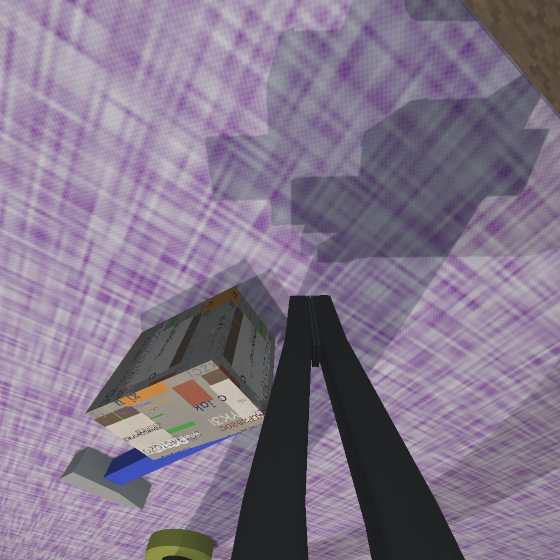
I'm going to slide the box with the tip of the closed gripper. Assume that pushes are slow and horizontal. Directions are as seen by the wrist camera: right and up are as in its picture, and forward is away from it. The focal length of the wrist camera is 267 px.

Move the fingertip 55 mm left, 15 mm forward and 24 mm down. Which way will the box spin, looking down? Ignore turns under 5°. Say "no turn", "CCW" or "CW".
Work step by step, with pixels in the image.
The push goes from [309, 305] to [200, 348].
In the image, it goes mostly left.
The center of mass is at [195, 370]. Projected to the push's height, it's at [190, 383].
The push's line passes above the center of mass.
Pushing left, above the center of mass, turns it counterclockwise.
Answer: CCW

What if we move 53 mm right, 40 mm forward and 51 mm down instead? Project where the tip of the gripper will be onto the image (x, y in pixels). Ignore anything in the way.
[388, 382]

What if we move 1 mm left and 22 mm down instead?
[306, 354]

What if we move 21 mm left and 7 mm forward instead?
[263, 304]

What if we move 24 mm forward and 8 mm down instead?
[305, 315]

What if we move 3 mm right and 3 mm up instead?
[315, 299]

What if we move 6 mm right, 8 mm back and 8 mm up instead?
[325, 288]
